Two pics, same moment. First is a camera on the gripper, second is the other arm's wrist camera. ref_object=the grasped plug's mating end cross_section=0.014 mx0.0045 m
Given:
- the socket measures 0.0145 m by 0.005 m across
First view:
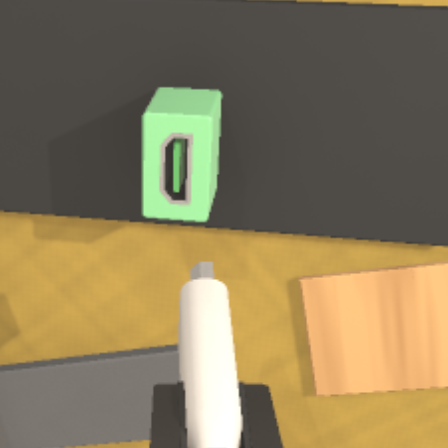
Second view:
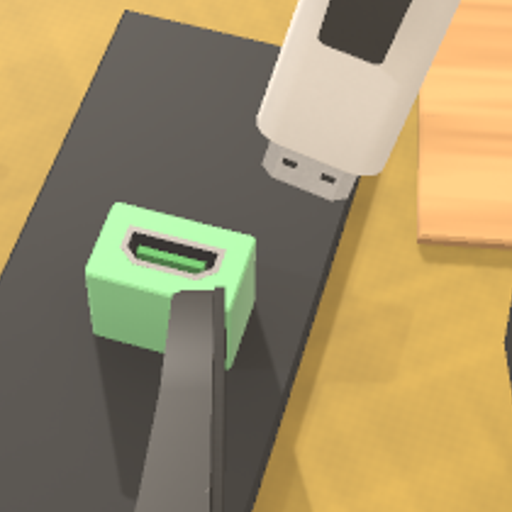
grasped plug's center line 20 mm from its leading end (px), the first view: (205, 351)
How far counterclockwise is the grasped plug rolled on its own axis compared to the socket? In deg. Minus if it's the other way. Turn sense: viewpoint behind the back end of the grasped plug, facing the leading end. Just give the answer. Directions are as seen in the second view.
-1.0
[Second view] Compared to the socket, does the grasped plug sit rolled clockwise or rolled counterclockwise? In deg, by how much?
clockwise, 1.0°
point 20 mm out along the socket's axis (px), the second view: (167, 180)
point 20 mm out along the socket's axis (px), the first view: (161, 206)
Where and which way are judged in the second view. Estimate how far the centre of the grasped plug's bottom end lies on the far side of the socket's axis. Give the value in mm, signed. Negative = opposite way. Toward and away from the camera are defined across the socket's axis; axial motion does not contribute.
+2.5
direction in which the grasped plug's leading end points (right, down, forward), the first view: [0.00, -0.70, 0.71]
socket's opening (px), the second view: (170, 254)
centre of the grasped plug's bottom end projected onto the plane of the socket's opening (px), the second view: (300, 243)
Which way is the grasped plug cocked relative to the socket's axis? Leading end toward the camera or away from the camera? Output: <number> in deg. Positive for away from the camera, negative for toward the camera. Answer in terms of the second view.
-7.0
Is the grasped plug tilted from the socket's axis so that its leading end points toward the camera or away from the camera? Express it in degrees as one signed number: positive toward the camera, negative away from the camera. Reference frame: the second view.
+7.0
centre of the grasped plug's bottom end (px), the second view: (304, 180)
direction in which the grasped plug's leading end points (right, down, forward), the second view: [-0.24, 0.64, 0.73]
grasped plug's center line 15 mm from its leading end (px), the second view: (333, 111)
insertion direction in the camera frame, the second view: [-0.01, 0.56, 0.83]
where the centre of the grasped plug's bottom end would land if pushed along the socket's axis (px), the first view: (209, 250)
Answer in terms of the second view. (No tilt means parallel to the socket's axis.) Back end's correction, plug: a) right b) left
b
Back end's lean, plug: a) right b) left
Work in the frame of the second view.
a
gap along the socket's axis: 17.0 mm
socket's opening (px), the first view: (175, 169)
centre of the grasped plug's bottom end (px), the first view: (200, 286)
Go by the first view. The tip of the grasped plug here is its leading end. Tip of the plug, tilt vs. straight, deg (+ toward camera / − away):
8.1°
